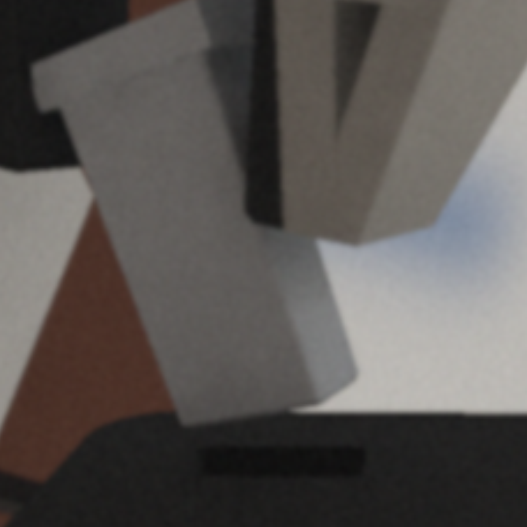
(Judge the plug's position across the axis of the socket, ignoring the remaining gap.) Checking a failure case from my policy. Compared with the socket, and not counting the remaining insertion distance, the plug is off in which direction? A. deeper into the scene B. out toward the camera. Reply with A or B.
B
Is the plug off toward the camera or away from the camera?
toward the camera
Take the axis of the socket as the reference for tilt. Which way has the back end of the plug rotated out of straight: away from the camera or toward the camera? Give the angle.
Away from the camera, 5°
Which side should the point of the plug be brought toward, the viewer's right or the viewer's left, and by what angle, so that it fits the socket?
The viewer's left, 16°
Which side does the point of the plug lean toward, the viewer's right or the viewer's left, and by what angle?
The viewer's right, 16°
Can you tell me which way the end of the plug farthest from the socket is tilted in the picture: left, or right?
Left
